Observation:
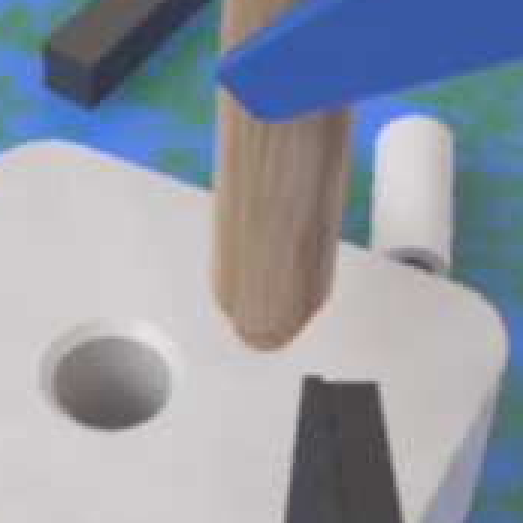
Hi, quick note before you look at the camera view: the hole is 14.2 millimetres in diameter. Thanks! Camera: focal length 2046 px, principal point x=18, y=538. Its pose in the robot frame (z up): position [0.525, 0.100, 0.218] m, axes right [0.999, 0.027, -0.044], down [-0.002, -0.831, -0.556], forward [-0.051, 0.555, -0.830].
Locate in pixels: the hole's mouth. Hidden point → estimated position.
x=112, y=374
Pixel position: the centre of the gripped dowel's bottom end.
x=266, y=328
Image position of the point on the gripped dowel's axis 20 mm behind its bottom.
x=276, y=204
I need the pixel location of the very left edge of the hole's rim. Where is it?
x=52, y=372
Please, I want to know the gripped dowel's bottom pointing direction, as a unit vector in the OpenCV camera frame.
[0.04, 0.56, 0.83]
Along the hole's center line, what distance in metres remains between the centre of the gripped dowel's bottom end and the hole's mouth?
0.0109 m
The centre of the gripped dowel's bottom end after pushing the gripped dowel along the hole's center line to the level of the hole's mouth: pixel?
x=260, y=388
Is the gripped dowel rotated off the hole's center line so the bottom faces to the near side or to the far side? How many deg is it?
0°
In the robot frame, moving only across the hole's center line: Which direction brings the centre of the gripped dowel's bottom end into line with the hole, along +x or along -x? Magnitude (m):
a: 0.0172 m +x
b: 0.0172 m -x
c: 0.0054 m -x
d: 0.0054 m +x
b
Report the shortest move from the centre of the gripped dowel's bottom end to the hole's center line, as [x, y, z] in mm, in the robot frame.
[-17.2, 2.3, 0.0]
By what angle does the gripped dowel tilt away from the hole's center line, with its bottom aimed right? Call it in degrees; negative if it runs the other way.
0
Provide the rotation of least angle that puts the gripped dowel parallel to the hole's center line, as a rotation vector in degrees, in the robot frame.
[0, 0, 0]
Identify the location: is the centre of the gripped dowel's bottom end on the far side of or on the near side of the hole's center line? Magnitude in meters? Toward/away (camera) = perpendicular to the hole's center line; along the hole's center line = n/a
0.0015 m to the near side
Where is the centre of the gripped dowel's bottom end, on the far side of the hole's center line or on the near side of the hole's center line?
near side
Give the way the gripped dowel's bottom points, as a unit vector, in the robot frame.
[0.00, 0.00, -1.00]
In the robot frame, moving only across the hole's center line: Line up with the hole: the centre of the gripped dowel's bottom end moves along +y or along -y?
+y
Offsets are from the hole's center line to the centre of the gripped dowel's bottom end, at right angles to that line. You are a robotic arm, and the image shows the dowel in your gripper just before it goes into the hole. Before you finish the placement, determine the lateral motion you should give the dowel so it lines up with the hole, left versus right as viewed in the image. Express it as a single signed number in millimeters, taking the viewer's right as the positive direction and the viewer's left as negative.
-17.3 mm
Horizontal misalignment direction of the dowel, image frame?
right
